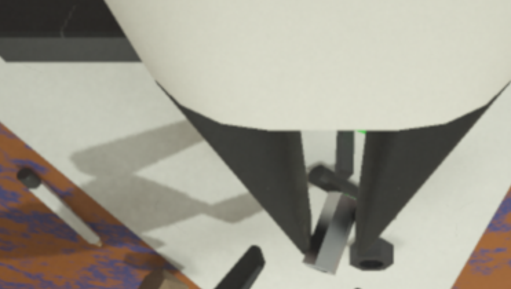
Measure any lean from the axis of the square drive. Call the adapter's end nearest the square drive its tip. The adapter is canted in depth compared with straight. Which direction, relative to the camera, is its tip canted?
Toward the camera

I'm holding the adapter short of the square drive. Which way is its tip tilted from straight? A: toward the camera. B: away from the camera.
A

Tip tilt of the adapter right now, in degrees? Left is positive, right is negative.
-17°

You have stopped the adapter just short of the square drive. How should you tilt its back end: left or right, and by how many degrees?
Right, 17°

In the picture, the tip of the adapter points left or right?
right
